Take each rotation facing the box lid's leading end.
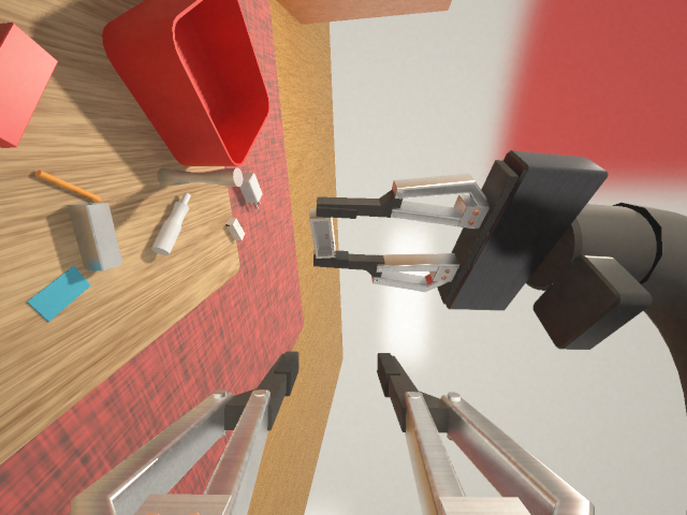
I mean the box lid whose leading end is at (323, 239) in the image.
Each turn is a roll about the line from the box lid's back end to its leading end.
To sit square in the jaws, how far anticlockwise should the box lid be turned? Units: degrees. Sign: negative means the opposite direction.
-10
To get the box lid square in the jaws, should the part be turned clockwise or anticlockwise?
Clockwise
